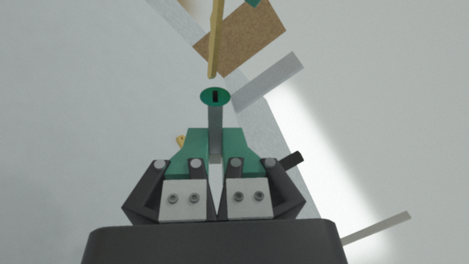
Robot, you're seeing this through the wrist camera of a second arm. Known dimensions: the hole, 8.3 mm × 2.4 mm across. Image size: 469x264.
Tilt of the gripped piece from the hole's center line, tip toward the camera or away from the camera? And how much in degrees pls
toward, 3°
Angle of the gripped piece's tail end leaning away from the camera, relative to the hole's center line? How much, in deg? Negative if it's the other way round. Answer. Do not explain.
3
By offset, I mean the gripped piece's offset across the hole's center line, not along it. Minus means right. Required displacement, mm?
-2.1 mm
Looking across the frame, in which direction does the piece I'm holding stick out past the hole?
To the left.
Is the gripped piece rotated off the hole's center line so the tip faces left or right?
left
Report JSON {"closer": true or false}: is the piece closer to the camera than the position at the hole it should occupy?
{"closer": false}
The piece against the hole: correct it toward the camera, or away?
toward the camera
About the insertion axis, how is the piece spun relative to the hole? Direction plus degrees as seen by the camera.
CCW 15°
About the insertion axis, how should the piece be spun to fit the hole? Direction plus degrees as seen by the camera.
CW 15°
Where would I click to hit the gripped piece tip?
[210, 77]
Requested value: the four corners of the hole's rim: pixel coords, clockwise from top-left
[212, 90], [217, 90], [218, 102], [212, 102]
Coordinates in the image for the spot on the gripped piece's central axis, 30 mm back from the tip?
[217, 3]
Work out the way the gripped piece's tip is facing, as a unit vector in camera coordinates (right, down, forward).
[-0.15, 0.71, 0.69]
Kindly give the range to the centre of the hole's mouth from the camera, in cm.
11.6 cm
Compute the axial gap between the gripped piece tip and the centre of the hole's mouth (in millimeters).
9.1 mm
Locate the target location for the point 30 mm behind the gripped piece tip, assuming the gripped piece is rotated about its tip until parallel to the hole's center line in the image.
[209, 4]
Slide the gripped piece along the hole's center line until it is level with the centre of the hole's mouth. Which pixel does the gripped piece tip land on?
[210, 94]
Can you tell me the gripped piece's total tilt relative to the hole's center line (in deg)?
6°
